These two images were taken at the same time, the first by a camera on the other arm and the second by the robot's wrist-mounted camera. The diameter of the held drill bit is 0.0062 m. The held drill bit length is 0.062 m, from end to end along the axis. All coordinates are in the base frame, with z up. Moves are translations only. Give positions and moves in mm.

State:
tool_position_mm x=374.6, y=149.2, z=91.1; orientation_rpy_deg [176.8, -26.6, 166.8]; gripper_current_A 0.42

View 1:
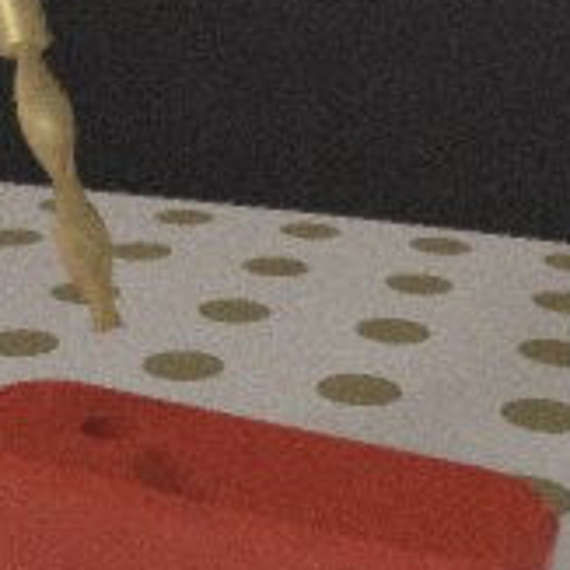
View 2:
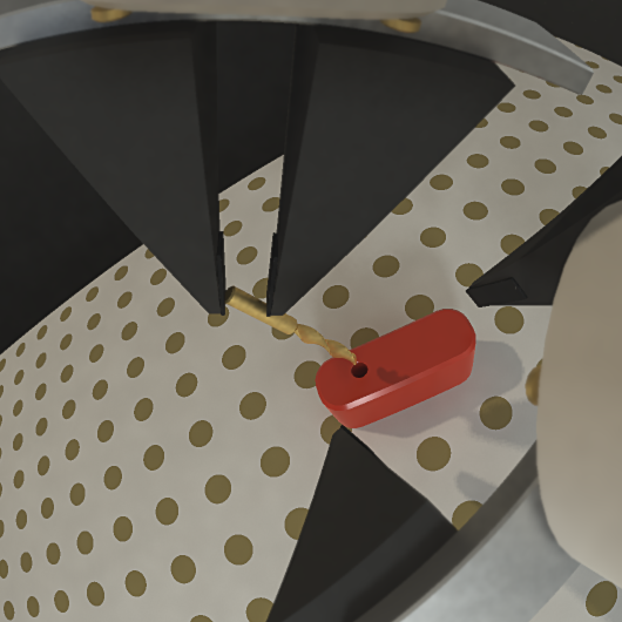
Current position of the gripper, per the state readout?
x=374.6, y=149.2, z=91.1
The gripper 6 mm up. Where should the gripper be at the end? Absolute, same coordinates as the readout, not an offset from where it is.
x=374.6, y=149.2, z=97.1
